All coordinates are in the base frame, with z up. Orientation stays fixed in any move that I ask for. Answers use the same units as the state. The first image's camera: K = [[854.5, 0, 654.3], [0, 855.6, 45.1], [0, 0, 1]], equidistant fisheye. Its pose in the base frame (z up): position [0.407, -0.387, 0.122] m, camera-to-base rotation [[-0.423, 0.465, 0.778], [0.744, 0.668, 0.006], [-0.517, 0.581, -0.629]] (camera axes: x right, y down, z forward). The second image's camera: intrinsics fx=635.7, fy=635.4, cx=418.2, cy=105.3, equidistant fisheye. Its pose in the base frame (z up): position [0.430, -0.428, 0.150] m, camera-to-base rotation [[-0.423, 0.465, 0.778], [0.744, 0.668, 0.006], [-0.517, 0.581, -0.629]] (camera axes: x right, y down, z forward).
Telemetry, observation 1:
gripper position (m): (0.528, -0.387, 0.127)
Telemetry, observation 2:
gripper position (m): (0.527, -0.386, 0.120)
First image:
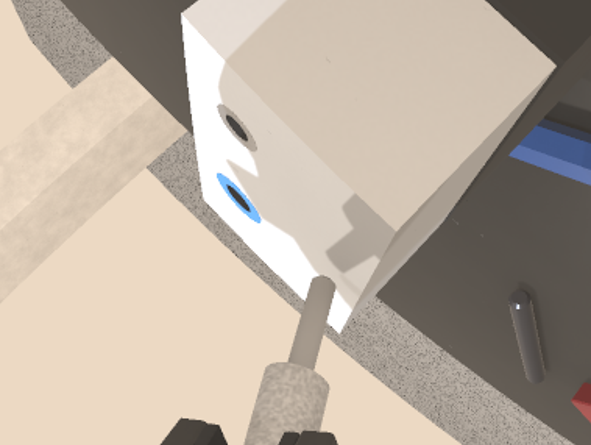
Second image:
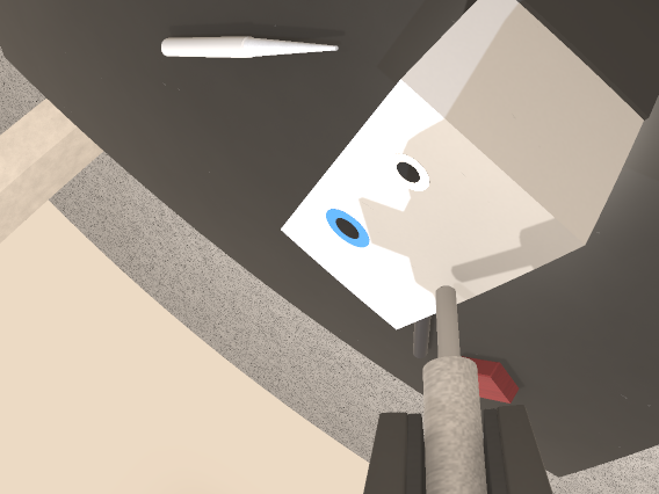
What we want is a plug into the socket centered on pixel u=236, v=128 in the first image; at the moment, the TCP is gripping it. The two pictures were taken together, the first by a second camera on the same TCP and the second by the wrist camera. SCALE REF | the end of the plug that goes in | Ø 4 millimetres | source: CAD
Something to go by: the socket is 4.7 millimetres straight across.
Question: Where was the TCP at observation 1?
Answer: (0.528, -0.387, 0.127)
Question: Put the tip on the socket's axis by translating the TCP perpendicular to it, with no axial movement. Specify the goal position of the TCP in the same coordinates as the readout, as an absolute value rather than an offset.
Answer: (0.508, -0.408, 0.120)
